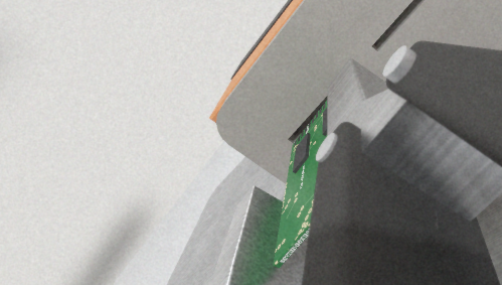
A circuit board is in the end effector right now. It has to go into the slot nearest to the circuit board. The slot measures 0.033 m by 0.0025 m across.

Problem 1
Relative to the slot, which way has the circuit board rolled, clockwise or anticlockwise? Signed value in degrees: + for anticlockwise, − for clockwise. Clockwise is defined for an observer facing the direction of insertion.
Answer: 5
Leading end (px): [322, 109]
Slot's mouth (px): [322, 106]
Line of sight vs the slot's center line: 23 deg
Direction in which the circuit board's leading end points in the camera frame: [0.03, -0.46, 0.89]
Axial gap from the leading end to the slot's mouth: 2.3 mm
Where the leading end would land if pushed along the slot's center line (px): [322, 106]
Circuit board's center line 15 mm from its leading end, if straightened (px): [322, 130]
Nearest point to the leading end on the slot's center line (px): [322, 109]
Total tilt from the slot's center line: 0 deg
